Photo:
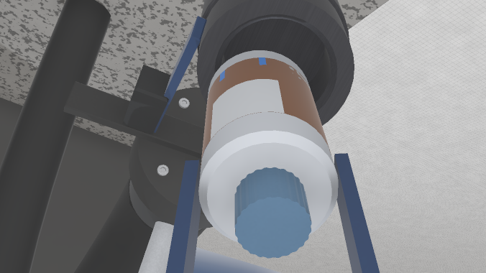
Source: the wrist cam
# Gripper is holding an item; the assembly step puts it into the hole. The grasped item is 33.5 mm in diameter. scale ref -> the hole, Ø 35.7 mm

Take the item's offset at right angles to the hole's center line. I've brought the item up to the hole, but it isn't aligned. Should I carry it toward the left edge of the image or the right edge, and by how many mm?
The right edge, 6 mm
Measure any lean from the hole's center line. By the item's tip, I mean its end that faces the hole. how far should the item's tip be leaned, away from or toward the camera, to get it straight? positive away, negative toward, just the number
-4°
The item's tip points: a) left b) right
a
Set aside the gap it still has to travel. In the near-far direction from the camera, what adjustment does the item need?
Move it nearer the camera.
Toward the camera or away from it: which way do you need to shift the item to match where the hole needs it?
Toward
